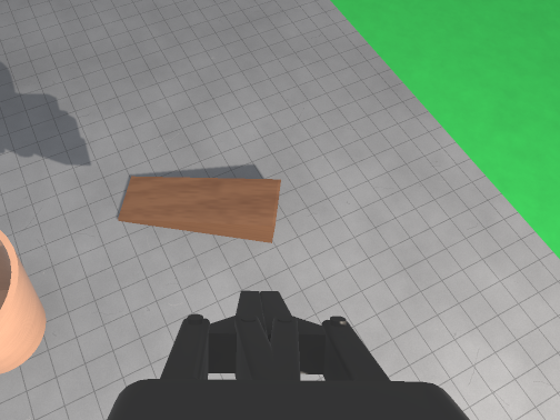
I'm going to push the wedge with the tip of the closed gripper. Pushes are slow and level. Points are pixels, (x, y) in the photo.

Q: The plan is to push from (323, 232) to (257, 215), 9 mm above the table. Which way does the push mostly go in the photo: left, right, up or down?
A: left

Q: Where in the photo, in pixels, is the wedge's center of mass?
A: (219, 206)

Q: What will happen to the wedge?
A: It slides along with almost no turn.
